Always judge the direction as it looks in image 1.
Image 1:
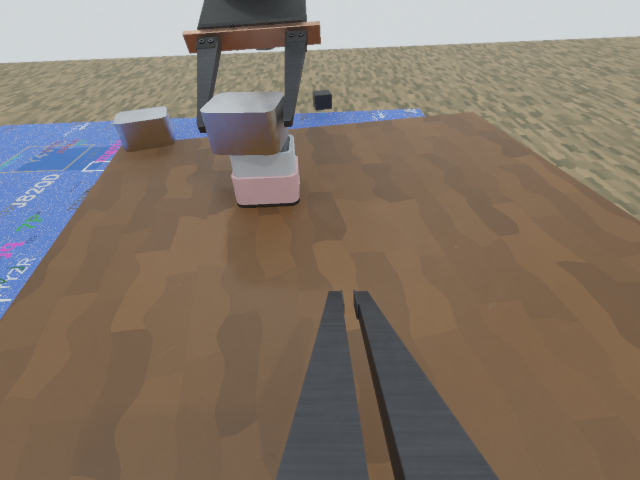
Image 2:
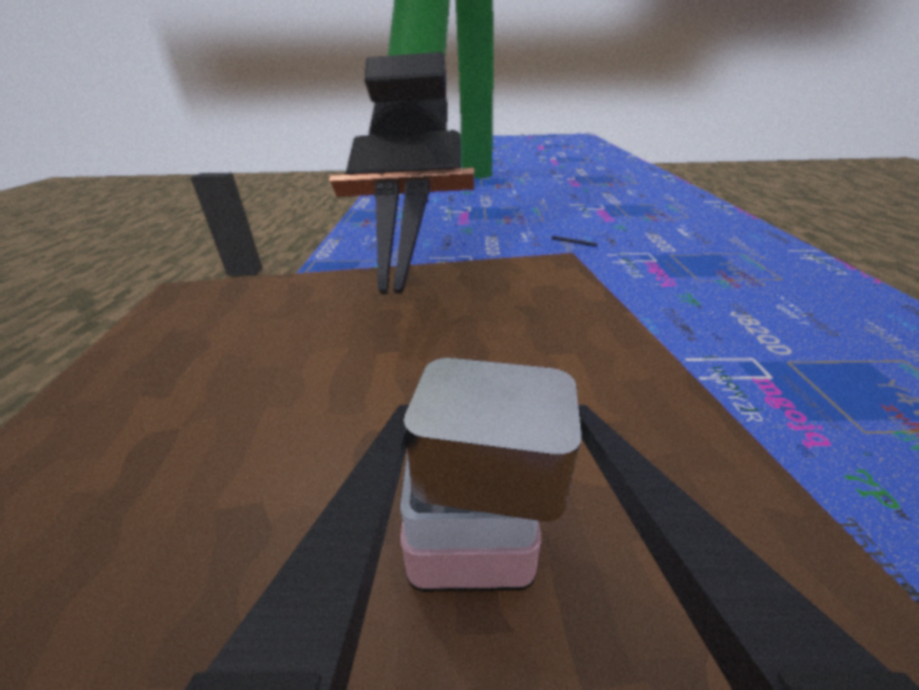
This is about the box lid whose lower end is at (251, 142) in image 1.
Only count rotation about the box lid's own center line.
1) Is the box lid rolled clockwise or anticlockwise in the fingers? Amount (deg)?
clockwise, 10.1 degrees

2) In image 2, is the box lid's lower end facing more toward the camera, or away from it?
away
